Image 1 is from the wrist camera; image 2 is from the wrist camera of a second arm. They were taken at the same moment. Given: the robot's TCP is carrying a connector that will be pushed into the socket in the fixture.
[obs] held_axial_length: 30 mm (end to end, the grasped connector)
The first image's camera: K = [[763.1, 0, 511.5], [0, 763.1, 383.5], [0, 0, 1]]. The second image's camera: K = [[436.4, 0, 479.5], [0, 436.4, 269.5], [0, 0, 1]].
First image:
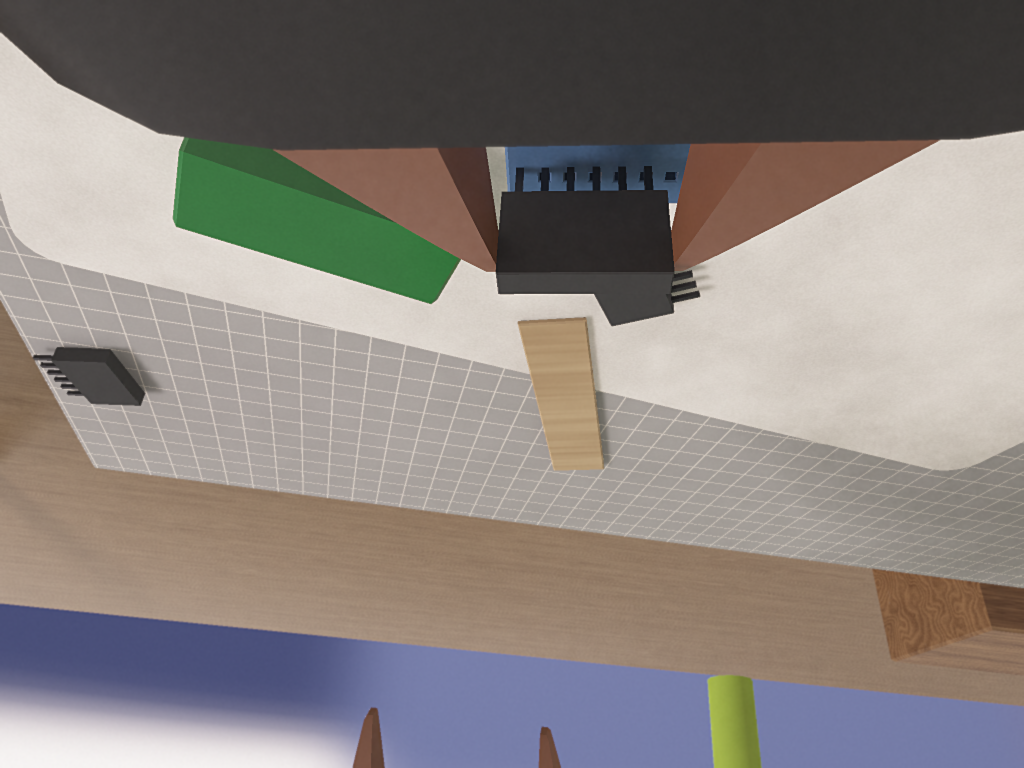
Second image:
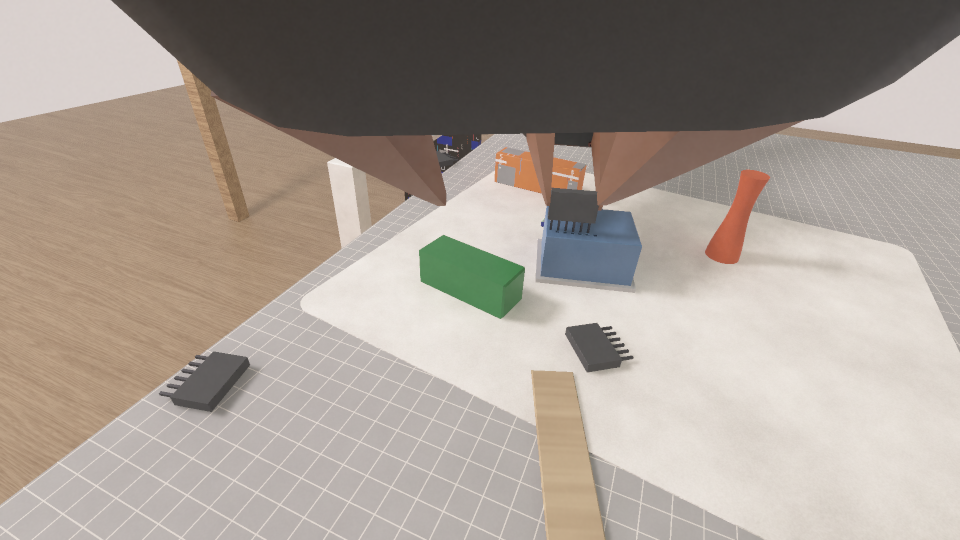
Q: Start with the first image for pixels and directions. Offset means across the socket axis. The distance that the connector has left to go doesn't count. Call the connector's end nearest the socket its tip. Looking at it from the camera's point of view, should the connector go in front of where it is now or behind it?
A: behind
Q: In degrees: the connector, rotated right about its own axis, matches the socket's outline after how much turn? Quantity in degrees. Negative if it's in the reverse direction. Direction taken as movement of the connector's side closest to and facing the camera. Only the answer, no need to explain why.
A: 1
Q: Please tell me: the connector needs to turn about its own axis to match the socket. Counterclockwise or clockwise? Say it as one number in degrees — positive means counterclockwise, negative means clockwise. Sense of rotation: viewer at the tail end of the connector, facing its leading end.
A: -1
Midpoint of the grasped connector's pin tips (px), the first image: [583, 169]
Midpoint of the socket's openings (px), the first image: [607, 177]
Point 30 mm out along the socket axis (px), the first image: [610, 293]
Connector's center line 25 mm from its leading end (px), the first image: [583, 265]
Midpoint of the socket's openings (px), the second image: [576, 233]
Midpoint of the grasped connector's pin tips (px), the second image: [569, 231]
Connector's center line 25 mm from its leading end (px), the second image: [574, 197]
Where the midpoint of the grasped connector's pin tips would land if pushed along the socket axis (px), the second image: [569, 231]
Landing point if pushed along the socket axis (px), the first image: [583, 169]
